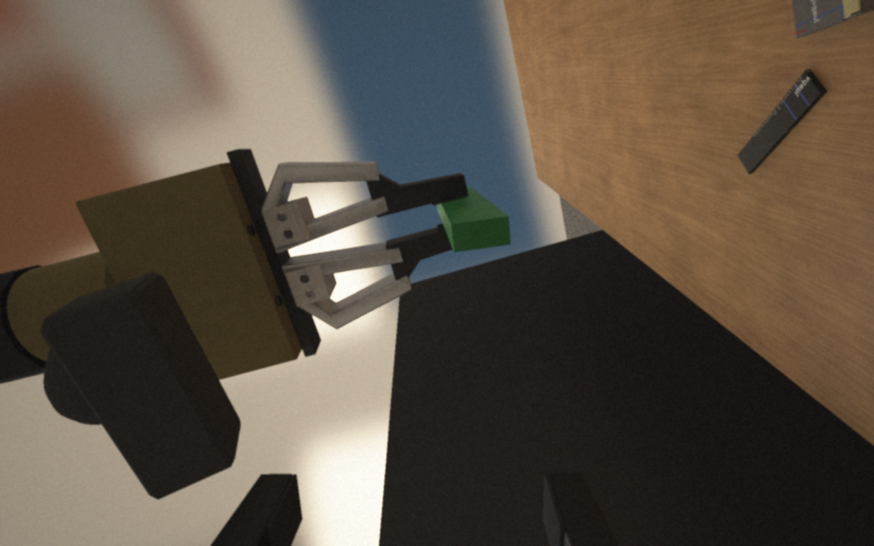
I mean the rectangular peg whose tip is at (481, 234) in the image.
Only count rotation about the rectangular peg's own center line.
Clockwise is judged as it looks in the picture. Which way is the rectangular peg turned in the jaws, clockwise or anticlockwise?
clockwise
